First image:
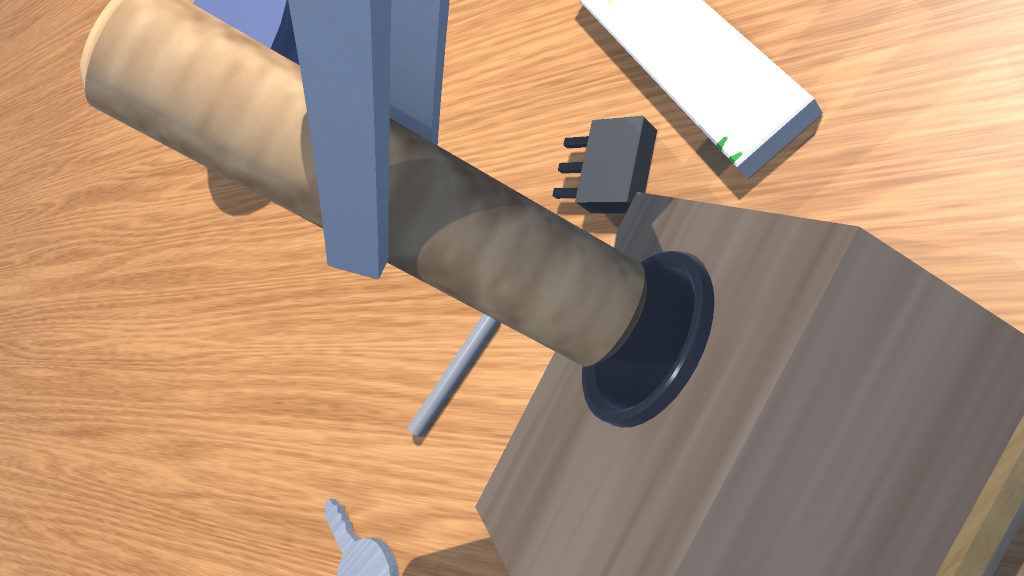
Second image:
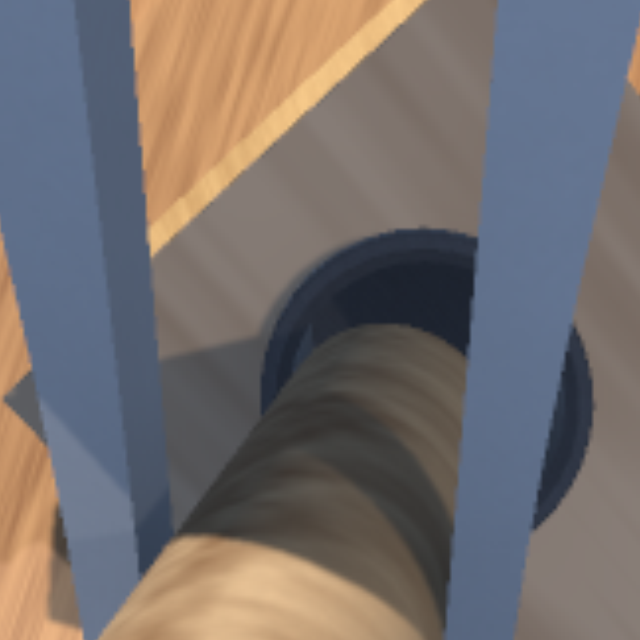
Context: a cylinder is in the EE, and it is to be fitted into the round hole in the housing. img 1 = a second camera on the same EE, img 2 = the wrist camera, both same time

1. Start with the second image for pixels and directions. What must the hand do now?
Swing the cylinder's tail end 7 deg to the right and 3 deg toward the top of the picture, pivoting on its tip. Move the cylinder 3.4 mm to the right. Then slide it straight in.
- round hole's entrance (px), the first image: (635,333)
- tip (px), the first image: (618,318)
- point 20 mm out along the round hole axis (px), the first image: (540,286)
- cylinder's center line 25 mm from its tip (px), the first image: (497,251)
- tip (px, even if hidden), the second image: (393,430)
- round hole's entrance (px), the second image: (428,407)
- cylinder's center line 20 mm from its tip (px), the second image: (361,497)
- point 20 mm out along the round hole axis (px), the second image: (429,458)
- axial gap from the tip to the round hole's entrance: 2.4 mm
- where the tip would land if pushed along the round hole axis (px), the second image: (394,424)
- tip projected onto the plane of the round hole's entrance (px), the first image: (628,323)
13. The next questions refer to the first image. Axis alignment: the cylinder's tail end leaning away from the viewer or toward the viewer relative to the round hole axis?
away
